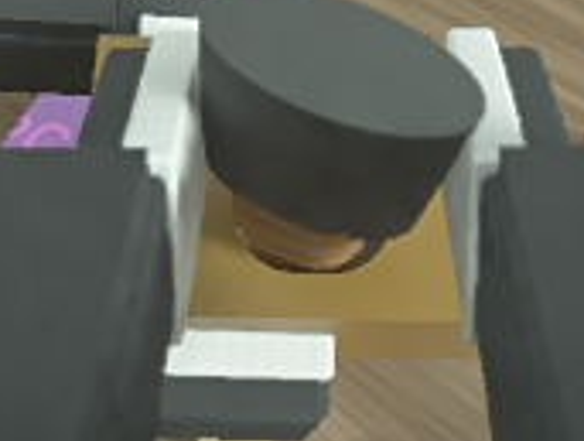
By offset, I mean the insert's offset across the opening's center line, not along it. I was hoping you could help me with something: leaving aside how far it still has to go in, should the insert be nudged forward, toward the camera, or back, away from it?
back

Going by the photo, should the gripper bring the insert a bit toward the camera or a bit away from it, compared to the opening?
A bit away from the camera, 1 mm.

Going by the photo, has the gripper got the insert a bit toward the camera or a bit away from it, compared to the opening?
A bit toward the camera, 1 mm.

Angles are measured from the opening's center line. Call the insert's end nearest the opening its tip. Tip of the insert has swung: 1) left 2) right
1

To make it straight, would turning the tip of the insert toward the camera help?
No

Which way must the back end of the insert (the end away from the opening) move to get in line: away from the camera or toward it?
Toward it

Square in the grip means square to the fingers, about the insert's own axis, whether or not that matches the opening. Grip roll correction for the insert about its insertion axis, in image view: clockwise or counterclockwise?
counterclockwise

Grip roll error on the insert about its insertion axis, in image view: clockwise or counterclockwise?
clockwise

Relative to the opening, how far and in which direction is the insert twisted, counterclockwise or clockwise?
It's twisted 19° clockwise.

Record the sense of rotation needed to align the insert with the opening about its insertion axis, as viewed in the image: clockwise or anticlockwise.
anticlockwise

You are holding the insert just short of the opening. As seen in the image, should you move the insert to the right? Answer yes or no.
Yes

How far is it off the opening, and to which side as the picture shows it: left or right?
2 mm to the left

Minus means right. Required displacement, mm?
-2 mm
